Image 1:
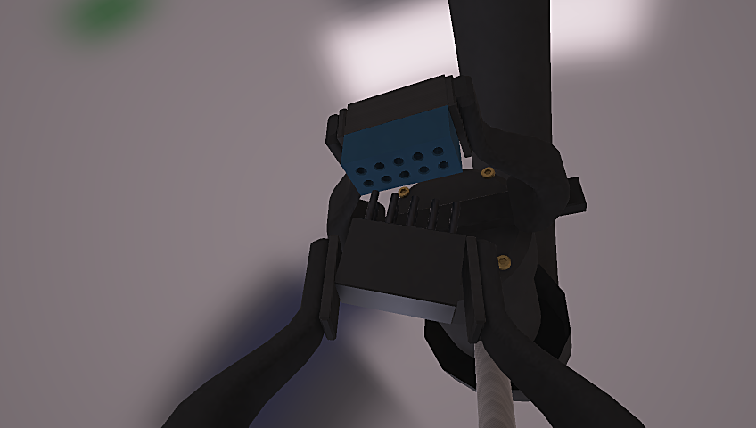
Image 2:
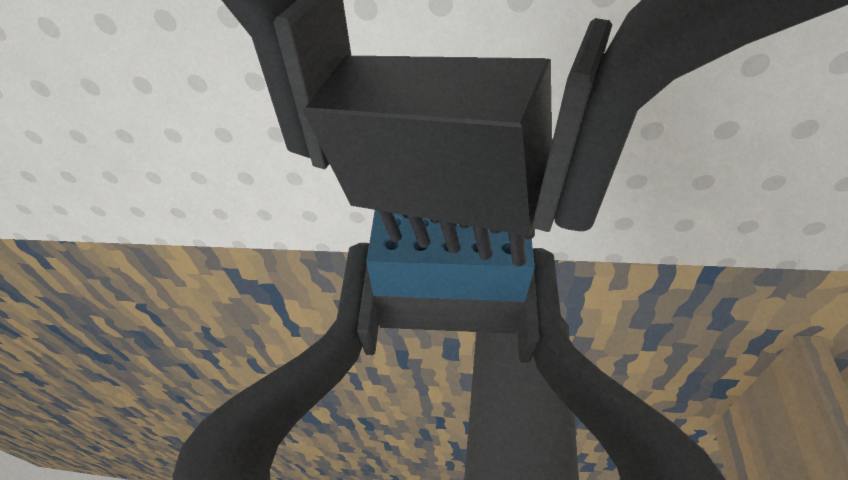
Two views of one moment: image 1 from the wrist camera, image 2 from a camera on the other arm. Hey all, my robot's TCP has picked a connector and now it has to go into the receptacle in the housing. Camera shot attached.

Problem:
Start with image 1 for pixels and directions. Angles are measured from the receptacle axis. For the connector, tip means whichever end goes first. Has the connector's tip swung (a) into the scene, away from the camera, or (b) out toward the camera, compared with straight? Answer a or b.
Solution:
b
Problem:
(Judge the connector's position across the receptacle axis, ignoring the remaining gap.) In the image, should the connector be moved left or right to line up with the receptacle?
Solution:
Left
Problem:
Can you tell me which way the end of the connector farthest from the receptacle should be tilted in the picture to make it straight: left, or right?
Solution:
Right
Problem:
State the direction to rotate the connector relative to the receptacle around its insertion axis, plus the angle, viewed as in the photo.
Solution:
counterclockwise, 19°
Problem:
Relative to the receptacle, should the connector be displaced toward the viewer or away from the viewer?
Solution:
Toward the viewer
